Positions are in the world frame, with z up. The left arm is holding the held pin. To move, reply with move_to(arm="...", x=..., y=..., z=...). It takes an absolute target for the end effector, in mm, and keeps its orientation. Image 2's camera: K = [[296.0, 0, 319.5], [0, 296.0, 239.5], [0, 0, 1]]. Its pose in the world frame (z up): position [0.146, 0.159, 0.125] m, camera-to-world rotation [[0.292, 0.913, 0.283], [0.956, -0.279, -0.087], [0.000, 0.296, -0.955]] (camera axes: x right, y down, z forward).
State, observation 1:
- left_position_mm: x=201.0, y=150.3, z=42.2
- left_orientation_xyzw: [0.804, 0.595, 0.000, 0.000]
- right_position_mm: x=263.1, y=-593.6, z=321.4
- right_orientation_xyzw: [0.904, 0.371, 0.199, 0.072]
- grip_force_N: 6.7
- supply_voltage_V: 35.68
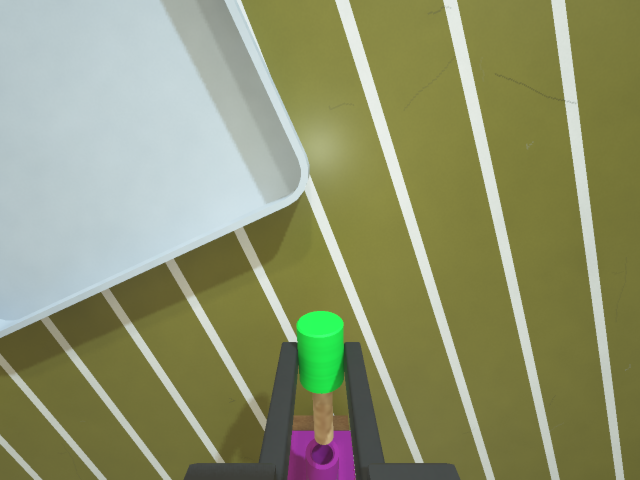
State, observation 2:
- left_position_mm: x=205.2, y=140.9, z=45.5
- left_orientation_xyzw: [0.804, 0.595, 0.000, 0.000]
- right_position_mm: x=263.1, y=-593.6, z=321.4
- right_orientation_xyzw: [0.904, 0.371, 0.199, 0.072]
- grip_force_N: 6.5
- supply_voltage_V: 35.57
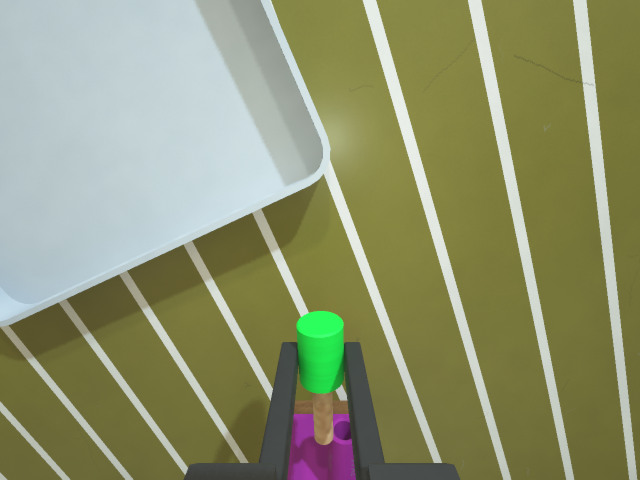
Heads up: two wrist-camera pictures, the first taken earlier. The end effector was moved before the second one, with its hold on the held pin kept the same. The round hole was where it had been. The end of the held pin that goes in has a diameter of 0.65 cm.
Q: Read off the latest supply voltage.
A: 35.57 V
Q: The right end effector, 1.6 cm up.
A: move_to(arm="right", x=263.1, y=-593.6, z=337.4)
